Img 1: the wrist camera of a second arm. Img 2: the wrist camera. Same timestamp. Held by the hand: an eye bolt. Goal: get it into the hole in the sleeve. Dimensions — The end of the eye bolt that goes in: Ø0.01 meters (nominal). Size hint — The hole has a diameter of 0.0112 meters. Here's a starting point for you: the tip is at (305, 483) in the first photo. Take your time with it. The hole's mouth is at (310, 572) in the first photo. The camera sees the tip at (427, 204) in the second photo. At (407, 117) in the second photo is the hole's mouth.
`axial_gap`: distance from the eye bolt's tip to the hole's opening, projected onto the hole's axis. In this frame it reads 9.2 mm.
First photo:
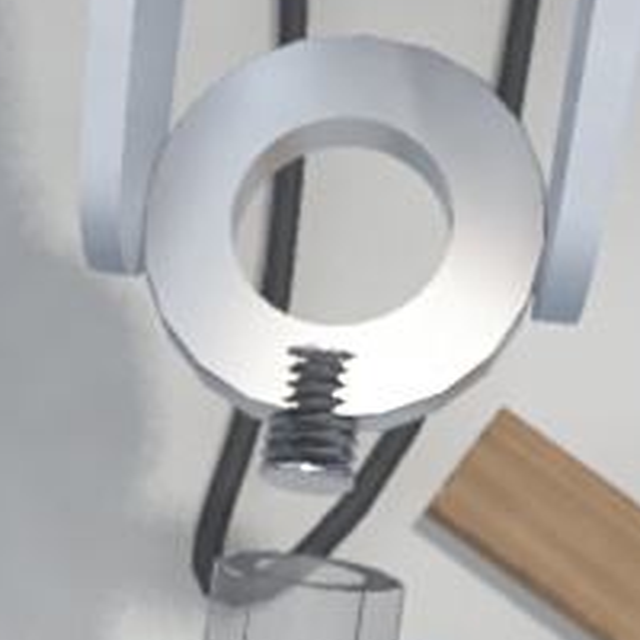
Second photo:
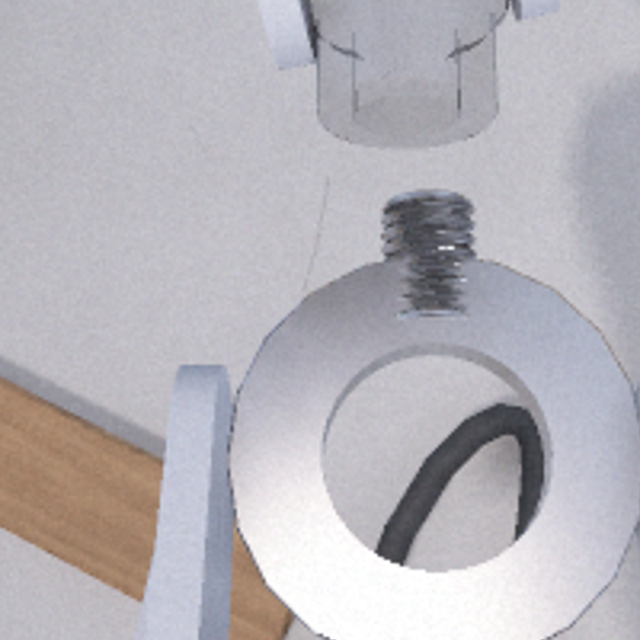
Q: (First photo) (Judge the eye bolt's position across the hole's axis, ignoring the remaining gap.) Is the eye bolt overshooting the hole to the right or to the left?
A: left
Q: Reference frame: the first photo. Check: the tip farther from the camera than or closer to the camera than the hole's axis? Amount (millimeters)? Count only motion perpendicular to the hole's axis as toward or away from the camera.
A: farther, 1 mm
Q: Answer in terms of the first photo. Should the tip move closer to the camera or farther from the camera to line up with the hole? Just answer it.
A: closer
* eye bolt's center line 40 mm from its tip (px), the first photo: (358, 115)
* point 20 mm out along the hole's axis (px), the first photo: (339, 379)
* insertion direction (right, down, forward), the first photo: [-0.15, 0.98, -0.12]
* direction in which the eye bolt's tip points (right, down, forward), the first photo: [-0.15, 0.98, -0.13]
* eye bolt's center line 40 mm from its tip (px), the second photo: (439, 594)
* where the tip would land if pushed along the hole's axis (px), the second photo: (425, 121)
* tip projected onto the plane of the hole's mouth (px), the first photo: (292, 572)
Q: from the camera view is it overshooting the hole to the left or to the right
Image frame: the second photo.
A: to the right
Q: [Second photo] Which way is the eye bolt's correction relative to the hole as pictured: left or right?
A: Left
